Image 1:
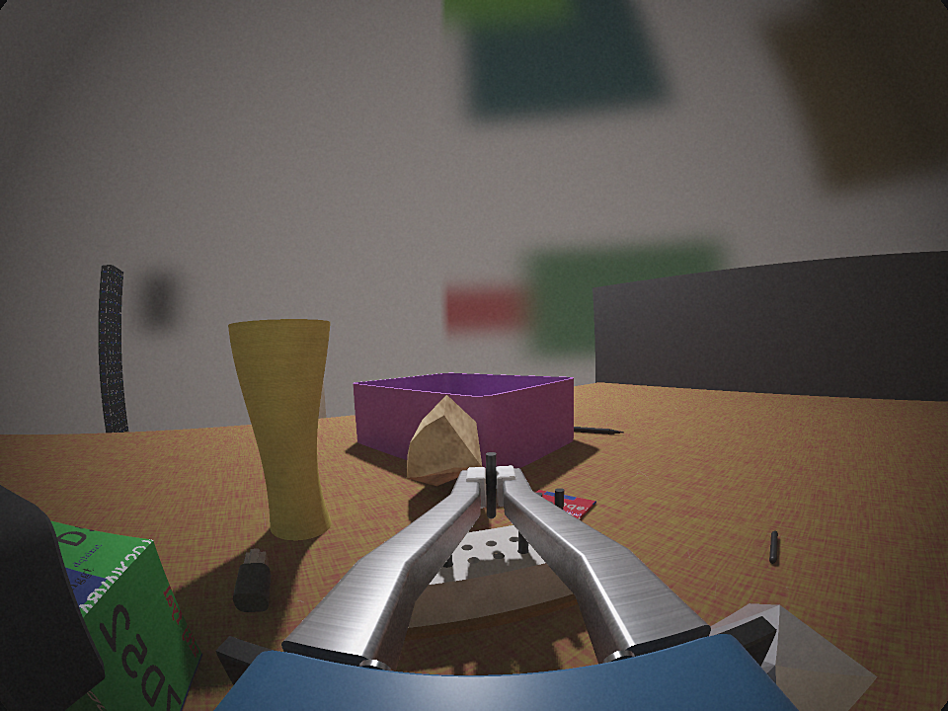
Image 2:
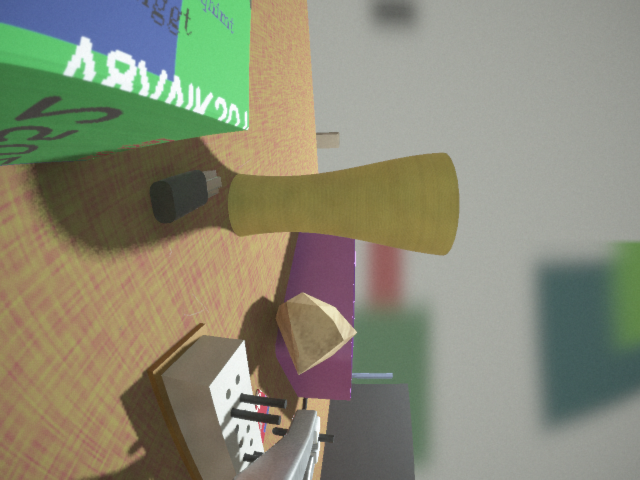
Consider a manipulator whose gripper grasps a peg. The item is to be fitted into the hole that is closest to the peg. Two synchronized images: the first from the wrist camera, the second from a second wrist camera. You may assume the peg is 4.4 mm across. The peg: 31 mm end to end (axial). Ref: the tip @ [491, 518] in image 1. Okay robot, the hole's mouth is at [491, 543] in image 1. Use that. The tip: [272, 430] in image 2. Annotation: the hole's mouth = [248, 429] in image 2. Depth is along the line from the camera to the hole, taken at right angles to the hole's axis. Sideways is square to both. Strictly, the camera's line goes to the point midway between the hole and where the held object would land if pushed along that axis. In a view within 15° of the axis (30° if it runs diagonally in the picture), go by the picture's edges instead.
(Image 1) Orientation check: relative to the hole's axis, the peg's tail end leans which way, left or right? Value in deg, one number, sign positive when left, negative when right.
-1
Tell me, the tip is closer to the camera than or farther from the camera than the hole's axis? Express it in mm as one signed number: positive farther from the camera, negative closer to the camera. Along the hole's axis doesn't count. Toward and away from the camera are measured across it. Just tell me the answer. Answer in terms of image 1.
2.9
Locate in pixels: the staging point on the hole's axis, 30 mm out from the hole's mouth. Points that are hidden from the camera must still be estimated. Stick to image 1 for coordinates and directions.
[489, 483]
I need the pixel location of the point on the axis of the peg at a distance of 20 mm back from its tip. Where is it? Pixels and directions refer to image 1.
[491, 478]
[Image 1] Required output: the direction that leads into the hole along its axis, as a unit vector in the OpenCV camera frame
[0.03, 1.00, 0.03]
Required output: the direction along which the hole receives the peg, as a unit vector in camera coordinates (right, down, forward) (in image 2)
[-0.99, 0.00, 0.13]
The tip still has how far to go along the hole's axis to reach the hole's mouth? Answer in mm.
11.8 mm
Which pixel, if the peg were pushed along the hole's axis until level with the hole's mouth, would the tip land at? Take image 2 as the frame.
[250, 426]
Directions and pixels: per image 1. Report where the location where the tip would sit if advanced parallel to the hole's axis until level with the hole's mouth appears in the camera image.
[491, 540]
